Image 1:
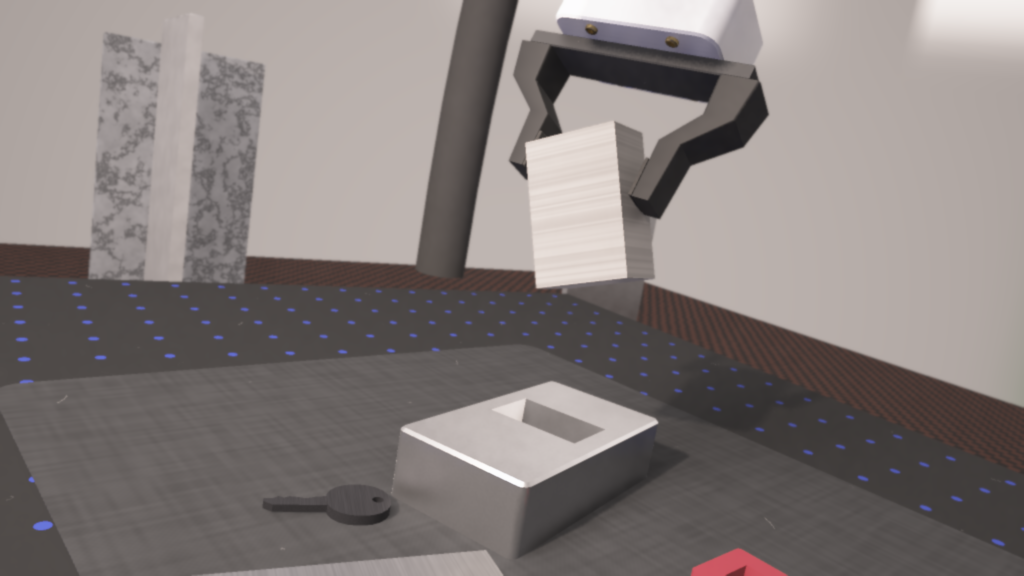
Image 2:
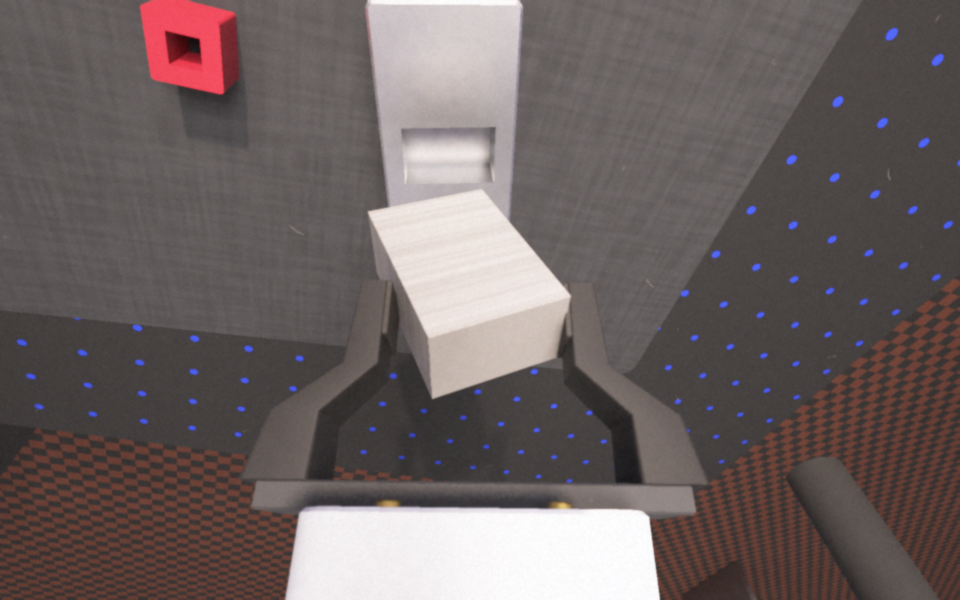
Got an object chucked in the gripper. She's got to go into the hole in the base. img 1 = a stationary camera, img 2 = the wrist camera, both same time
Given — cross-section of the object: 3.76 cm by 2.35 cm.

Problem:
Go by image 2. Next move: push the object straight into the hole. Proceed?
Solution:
No. Tilt the object's tail end 19.1° left and 3.8° to the near side, pivoting on its leading end. Move the object 9 mm right and 2 mm to the near side. Then slide it straight in.
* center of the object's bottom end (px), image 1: (595, 283)
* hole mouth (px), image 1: (548, 419)
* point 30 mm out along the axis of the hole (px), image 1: (561, 346)
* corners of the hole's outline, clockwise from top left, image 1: (491, 409), (525, 398), (605, 429), (574, 443)
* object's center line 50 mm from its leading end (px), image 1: (584, 152)
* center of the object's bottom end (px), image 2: (428, 230)
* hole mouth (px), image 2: (449, 156)
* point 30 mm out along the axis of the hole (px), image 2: (451, 189)
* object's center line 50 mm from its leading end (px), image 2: (491, 333)
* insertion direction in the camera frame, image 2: [-0.08, -0.63, 0.77]
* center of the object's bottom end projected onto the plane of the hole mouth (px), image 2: (428, 160)
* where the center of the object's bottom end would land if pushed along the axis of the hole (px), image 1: (568, 426)
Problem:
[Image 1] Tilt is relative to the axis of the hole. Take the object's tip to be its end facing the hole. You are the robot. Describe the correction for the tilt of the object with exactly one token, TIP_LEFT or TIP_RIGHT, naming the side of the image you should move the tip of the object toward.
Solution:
TIP_LEFT
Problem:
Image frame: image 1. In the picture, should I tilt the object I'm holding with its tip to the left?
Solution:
Yes
